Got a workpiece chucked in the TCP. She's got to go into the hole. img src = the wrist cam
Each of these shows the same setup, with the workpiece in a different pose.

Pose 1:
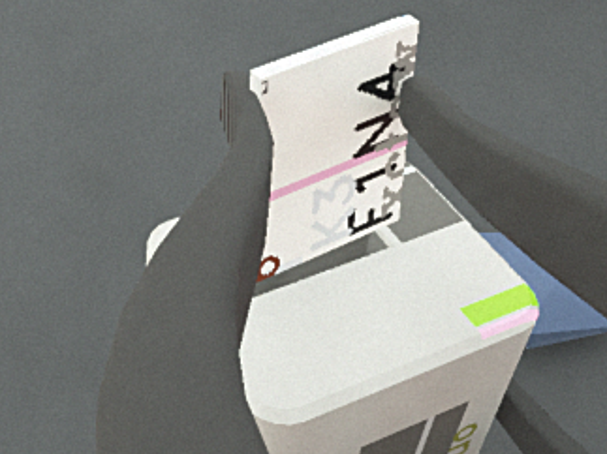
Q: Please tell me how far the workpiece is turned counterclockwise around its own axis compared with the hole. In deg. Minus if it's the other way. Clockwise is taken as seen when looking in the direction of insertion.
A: 4.4
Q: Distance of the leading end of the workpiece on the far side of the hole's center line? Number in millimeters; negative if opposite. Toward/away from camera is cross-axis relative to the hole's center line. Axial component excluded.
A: -6.0
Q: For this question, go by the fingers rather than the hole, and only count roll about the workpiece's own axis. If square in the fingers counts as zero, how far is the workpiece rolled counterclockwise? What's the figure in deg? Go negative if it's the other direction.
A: 29.8
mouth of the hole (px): [306, 262]

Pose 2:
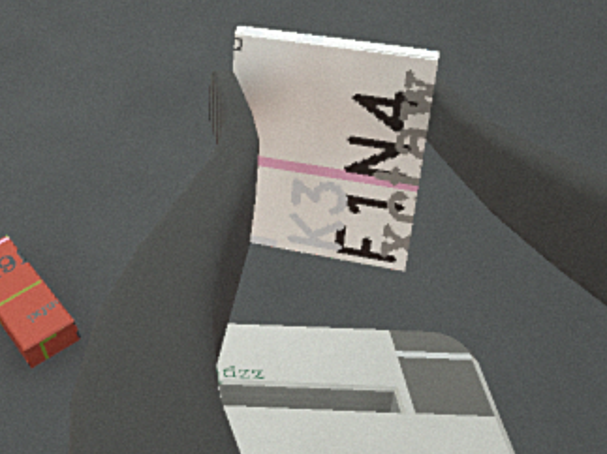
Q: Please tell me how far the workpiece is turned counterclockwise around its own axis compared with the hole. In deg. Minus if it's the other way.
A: -16.2
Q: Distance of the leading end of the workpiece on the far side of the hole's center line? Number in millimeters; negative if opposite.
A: -2.6
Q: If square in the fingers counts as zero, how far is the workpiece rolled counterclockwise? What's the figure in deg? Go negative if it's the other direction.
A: -16.2
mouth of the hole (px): [309, 395]
